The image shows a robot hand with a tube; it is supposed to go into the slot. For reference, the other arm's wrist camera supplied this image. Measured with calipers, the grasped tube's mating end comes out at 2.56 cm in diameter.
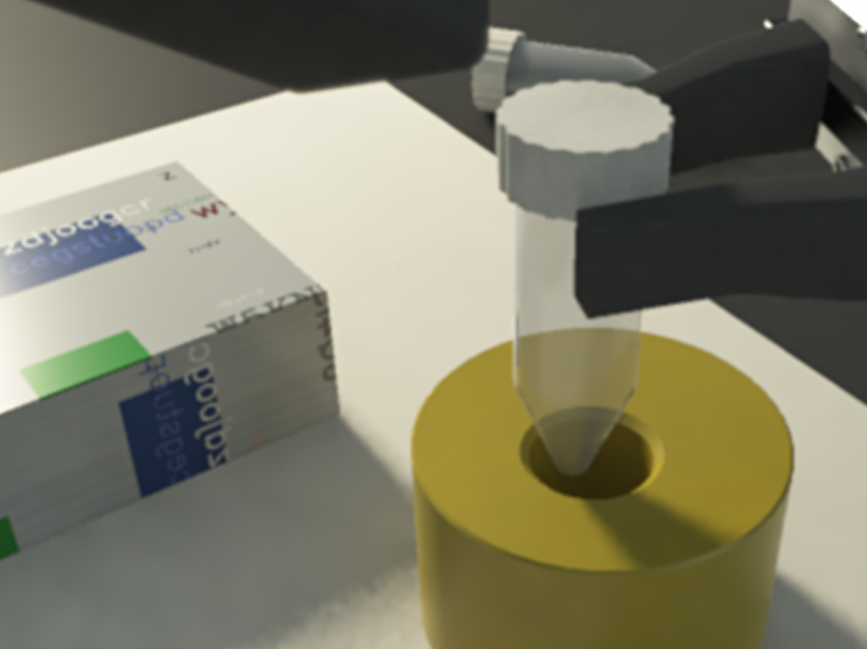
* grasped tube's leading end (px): x=572, y=466
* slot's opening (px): x=591, y=451
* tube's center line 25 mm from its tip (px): x=575, y=371
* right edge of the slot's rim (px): x=655, y=453
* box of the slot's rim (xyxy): [528, 411, 654, 493]
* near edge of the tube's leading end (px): x=571, y=475
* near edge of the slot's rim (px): x=590, y=493
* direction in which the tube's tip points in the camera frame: [-0.02, 0.80, 0.60]
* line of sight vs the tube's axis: 52°
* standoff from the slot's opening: 0.3 mm
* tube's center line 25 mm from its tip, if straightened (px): x=575, y=375
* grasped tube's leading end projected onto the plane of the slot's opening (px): x=572, y=467
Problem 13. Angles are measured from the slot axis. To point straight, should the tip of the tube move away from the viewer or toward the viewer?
away
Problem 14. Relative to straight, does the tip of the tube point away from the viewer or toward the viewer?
toward
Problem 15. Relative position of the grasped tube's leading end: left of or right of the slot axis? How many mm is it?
4.2 mm left
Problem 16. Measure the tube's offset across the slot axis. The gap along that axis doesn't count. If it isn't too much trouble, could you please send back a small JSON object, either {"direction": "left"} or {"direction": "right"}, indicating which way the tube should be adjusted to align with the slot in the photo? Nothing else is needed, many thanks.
{"direction": "right"}
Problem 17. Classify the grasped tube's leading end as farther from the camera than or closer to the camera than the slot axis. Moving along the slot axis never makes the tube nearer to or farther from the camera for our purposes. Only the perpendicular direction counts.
closer
